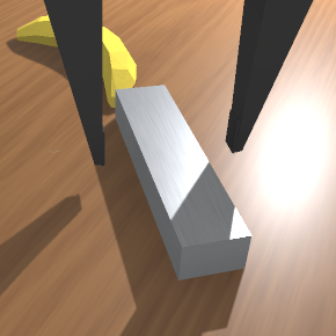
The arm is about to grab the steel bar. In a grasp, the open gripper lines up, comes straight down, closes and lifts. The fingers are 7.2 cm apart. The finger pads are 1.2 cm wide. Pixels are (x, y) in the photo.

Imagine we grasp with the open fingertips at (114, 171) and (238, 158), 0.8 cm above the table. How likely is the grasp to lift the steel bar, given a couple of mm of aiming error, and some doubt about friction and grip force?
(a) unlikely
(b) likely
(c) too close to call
b
